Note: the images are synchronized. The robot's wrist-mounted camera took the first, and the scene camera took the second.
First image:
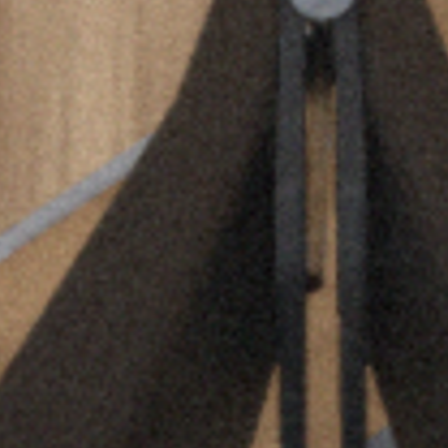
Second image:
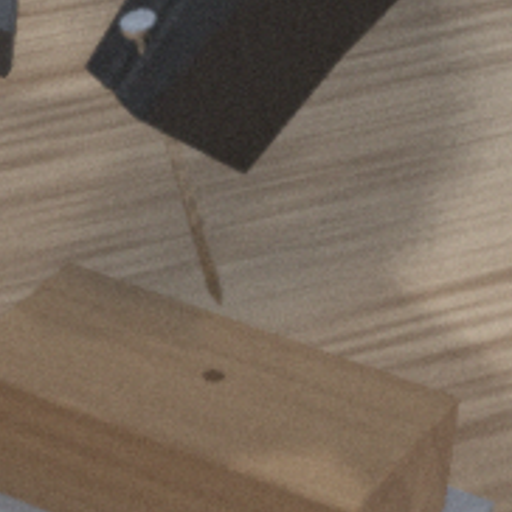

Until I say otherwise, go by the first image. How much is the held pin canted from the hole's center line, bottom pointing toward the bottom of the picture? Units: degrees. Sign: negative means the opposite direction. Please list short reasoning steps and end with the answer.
Bottom at [314, 272]
30 mm back along its center line: [319, 89]
If it were straight, that would be at [315, 229]
The difference has a component of 142.9 px toward the top of the picture
At about 15.4 px/mm, that's 142.9 / 15.4 = 9.3 mm
Its tail end leans asin(9.3 / 30) = 18° that way, so its bottom points toward the bottom of the picture
Answer: 18
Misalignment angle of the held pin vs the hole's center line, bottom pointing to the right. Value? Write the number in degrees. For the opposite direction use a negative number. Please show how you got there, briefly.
Bottom at [314, 272]
30 mm back along its center line: [319, 89]
If it were straight, that would be at [315, 229]
The difference has a component of 3.6 px to the right
At about 14.84 px/mm, that's 3.6 / 14.84 = 0.2 mm
Its tail end leans asin(0.2 / 30) = 0° that way
Answer: 0
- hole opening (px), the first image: [309, 277]
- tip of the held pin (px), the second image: [220, 306]
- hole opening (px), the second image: [213, 375]
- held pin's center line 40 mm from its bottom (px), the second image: [144, 42]
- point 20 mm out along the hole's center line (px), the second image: [224, 235]
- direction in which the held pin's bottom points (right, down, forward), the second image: [0.30, 0.75, 0.59]
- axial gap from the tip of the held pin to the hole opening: 9.8 mm
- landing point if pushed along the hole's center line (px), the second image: [214, 373]
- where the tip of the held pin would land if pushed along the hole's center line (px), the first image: [314, 283]
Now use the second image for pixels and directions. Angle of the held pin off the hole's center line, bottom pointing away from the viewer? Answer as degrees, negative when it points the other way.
9
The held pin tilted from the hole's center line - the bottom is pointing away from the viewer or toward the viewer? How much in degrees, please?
away, 9°
